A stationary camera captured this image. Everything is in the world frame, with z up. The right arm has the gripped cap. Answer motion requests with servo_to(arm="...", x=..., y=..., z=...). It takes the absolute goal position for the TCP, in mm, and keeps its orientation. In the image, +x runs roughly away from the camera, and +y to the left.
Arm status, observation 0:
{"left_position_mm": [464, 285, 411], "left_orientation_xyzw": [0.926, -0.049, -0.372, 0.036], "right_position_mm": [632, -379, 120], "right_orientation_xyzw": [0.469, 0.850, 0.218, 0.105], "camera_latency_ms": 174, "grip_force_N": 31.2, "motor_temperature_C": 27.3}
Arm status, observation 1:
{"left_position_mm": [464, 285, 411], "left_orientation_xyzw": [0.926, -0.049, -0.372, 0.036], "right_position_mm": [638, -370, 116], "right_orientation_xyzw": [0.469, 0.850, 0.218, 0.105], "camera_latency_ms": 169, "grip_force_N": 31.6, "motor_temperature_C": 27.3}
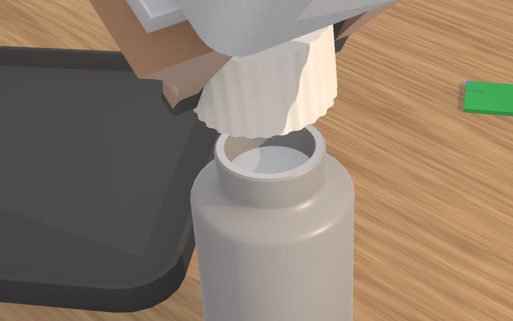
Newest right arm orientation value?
[0.469, 0.850, 0.218, 0.105]
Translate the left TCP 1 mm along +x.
servo_to(arm="left", x=465, y=285, z=411)
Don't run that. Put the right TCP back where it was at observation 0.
servo_to(arm="right", x=632, y=-379, z=120)
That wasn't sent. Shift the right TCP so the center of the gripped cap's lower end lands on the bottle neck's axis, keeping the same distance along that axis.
servo_to(arm="right", x=638, y=-371, z=116)
